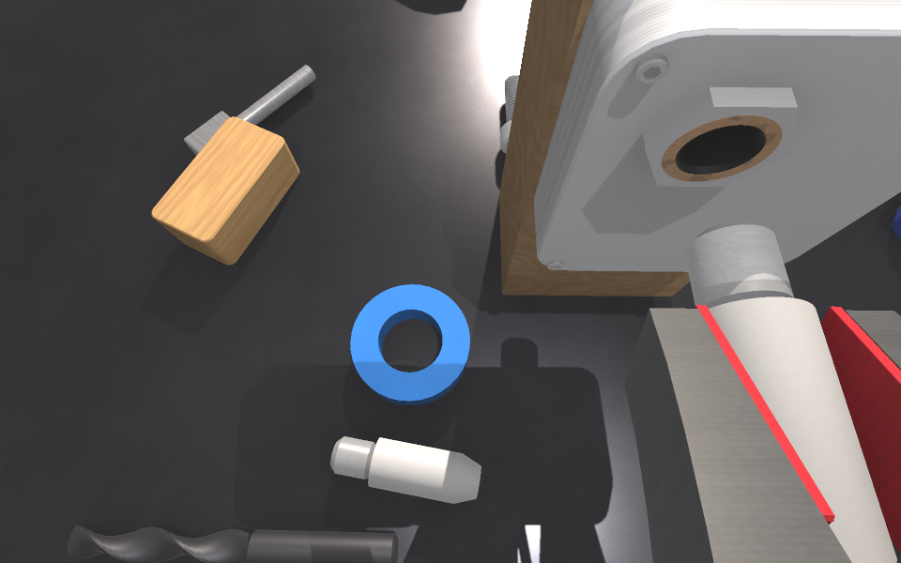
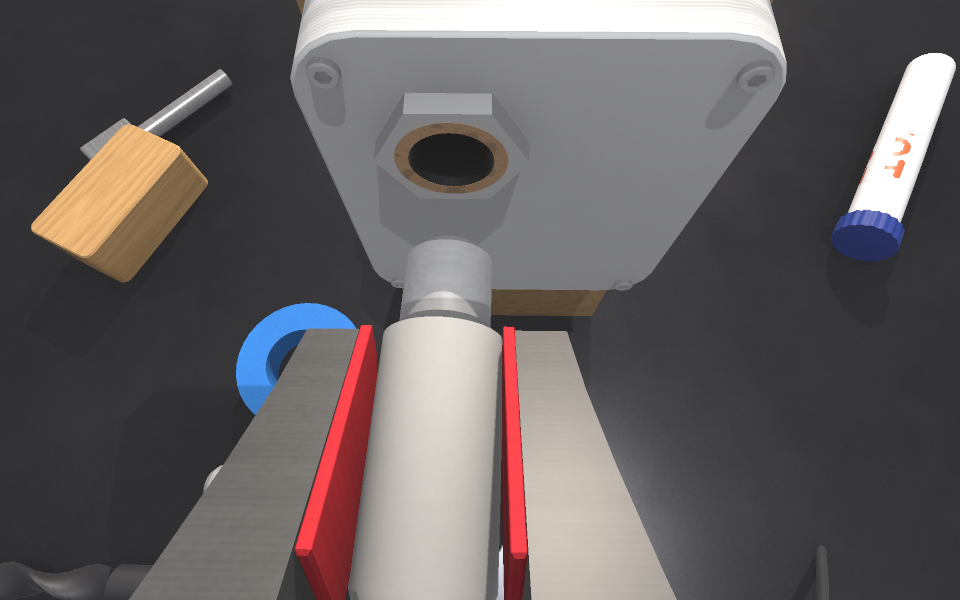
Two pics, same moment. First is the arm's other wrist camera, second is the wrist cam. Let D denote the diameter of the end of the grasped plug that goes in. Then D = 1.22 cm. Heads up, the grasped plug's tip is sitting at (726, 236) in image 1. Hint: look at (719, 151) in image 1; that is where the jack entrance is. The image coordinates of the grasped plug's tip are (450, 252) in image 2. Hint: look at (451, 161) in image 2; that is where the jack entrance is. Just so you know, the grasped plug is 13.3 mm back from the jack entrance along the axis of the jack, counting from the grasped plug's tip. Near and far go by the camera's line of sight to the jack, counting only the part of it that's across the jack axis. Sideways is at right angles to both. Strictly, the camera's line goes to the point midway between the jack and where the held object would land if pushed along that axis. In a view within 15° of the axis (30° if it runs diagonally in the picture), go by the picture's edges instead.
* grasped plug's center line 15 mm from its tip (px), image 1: (749, 327)
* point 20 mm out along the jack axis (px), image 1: (745, 268)
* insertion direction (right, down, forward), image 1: [0.01, -0.93, 0.37]
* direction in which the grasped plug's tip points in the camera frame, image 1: [0.04, -0.89, 0.46]
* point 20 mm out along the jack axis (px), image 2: (446, 285)
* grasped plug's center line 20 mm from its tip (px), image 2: (440, 386)
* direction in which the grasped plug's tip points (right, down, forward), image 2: [0.04, -0.89, 0.46]
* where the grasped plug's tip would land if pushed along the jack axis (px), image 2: (453, 174)
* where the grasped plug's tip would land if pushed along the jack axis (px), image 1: (710, 163)

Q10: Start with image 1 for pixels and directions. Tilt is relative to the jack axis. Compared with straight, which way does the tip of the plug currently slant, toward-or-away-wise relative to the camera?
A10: Away from the camera

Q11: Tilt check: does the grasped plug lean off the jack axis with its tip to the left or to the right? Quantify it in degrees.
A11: 1° left

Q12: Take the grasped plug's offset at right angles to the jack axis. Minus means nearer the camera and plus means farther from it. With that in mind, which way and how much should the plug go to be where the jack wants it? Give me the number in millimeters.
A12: -3 mm

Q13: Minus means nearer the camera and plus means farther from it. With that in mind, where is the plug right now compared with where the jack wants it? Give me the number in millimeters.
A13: +3 mm

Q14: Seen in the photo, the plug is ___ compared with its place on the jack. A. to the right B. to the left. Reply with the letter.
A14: B
